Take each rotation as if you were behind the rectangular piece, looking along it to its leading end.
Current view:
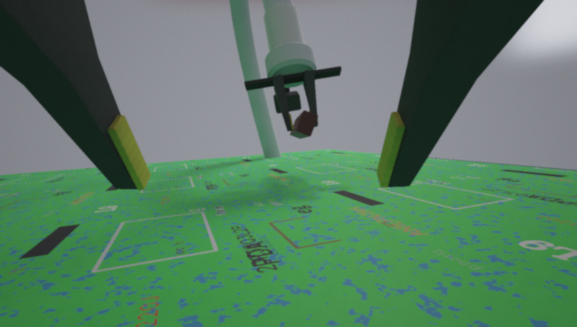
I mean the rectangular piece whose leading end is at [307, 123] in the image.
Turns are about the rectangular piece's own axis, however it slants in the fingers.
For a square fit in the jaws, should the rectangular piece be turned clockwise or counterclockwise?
Clockwise
